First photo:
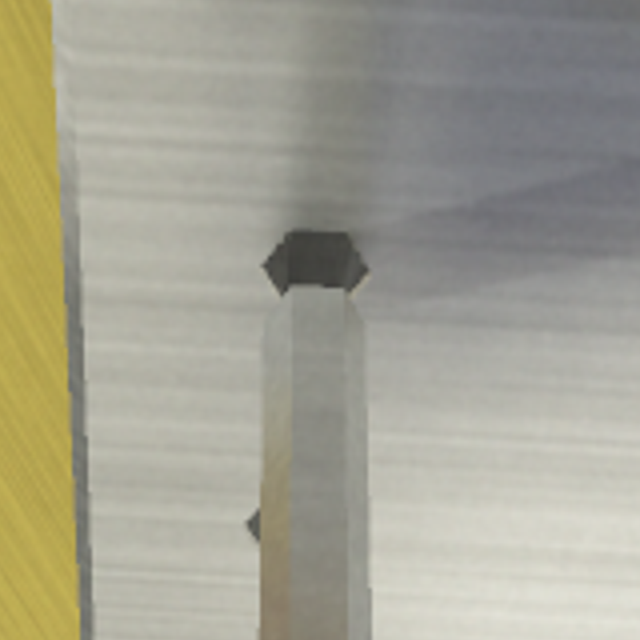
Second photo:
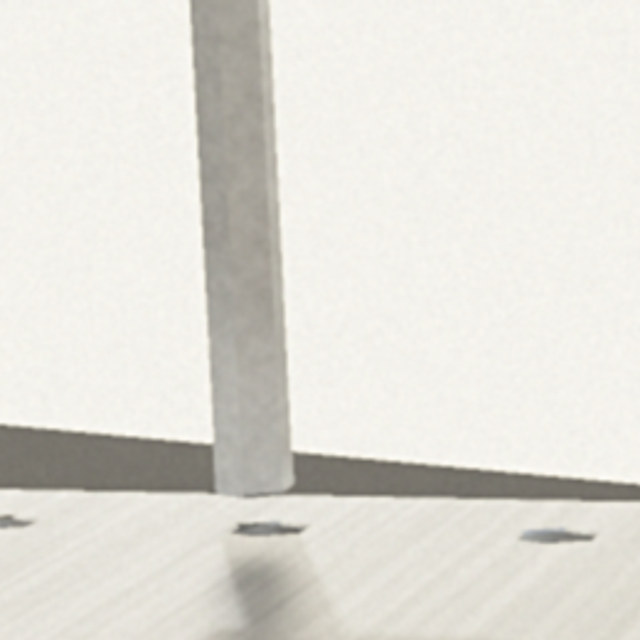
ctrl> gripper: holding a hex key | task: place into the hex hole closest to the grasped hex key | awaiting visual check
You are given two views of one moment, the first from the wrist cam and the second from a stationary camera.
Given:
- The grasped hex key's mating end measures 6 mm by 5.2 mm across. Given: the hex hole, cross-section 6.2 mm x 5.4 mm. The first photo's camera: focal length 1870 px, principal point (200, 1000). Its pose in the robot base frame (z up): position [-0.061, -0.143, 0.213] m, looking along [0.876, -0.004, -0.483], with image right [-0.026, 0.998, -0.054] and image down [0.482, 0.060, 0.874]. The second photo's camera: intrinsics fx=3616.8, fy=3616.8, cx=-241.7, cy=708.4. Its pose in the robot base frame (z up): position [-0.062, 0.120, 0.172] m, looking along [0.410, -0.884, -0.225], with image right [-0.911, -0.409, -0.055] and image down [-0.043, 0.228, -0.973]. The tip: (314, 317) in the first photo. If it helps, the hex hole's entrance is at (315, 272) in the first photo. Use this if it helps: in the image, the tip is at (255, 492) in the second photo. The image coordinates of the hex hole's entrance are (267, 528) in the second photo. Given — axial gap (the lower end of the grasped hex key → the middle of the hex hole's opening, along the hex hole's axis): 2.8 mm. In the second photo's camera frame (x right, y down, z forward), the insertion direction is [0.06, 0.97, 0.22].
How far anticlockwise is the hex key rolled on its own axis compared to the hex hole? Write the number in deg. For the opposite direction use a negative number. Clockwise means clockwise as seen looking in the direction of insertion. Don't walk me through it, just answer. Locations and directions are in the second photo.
0

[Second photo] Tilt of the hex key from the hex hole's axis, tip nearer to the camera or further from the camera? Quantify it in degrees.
Further, 1°

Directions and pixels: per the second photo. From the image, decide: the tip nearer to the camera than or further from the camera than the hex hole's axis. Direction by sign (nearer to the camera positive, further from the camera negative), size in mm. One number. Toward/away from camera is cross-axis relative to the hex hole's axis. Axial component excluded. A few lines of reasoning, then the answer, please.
The second photo: tip at (255, 492), hex hole at (267, 528)
The first photo: tip at (314, 317), hex hole at (315, 272)
Let g be the gap along the axis, d the offset away from the second photo's camera, and s the offset to the right in the second photo
s ≈ -0.9 mm
In the second photo it looks 2.8 mm out along the axis: 0.98 g + 0.18 d = 2.8
In the first photo it looks 0.0 mm across the axis (right is positive): -0.97 d - 0.24 s = 0.0
Solving: g = 2.8 mm, d = 0.2 mm
So: -0.2

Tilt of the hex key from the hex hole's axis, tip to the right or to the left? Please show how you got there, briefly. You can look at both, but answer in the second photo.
Tip at (255, 492)
30 mm back along its center line: (234, 89)
If it were straight, that would be at (245, 87)
The difference has a component of 11.2 px to the left
At about 13.81 px/mm, that's 11.2 / 13.81 = 0.8 mm
Its back end leans asin(0.8 / 30) = 2° that way, so its tip points to the right
So: Right

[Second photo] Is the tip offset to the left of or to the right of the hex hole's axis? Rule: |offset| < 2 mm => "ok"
ok

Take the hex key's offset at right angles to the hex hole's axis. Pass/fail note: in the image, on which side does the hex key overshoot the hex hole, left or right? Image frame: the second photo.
Left

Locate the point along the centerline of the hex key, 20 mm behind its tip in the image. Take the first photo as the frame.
(315, 584)

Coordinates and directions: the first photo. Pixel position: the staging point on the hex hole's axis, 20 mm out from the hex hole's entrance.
(306, 528)

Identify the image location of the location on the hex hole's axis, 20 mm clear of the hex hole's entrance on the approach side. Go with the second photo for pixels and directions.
(261, 262)

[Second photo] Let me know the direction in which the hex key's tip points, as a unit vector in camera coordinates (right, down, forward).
[0.08, 0.97, 0.24]

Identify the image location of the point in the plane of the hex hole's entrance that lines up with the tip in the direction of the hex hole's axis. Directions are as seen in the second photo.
(256, 528)

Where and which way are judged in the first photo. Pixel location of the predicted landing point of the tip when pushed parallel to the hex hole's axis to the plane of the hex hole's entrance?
(315, 285)
